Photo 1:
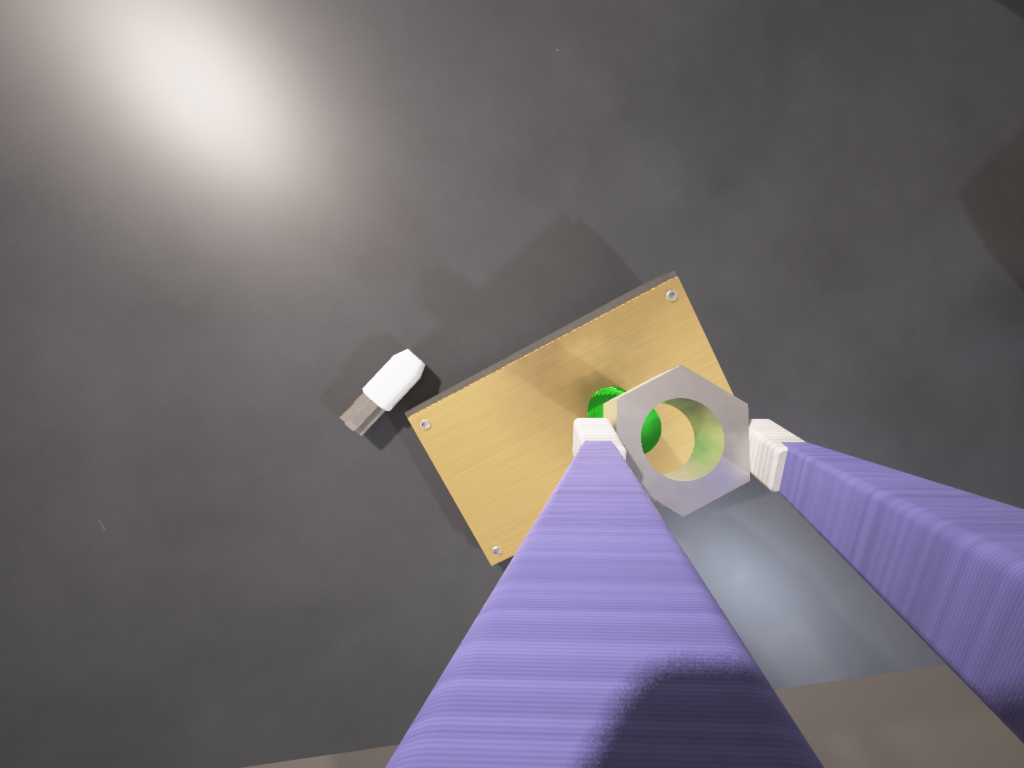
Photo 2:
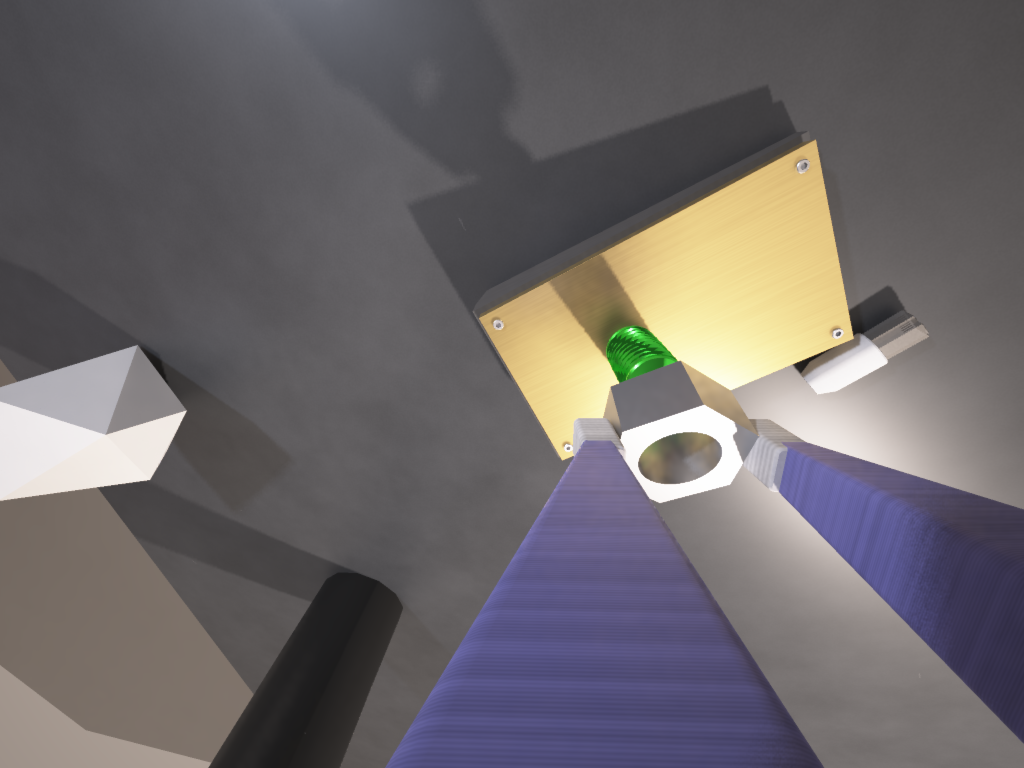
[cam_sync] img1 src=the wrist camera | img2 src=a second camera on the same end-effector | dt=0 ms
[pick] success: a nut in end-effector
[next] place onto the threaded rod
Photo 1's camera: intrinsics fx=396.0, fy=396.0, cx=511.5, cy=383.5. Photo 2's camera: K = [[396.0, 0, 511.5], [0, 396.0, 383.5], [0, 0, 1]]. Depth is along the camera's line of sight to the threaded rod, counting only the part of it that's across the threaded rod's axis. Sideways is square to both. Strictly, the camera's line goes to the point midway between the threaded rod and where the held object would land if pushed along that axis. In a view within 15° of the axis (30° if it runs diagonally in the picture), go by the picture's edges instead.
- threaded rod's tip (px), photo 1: [632, 429]
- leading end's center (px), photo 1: [658, 437]
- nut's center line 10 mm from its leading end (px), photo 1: [671, 438]
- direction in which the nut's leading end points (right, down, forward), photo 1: [0.03, 0.12, 0.99]
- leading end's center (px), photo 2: [660, 412]
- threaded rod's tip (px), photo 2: [656, 384]
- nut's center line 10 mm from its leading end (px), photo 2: [671, 438]
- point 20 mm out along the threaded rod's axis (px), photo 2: [679, 416]
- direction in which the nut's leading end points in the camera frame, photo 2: [0.02, -0.64, 0.77]
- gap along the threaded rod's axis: 1.55 cm
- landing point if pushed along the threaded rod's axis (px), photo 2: [645, 388]
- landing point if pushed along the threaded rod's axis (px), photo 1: [642, 425]
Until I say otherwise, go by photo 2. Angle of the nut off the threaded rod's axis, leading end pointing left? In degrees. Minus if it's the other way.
-9
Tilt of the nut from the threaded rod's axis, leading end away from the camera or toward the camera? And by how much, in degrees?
12 degrees toward
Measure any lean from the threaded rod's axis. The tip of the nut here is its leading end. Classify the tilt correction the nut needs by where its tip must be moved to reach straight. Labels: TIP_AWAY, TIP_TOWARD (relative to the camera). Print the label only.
TIP_AWAY
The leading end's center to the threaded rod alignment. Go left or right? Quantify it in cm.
0.34 cm right
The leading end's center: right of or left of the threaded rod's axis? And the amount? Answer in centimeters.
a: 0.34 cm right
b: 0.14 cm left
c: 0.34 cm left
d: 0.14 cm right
c
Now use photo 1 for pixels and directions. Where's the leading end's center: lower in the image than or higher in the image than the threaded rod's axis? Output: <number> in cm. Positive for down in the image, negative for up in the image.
-0.14
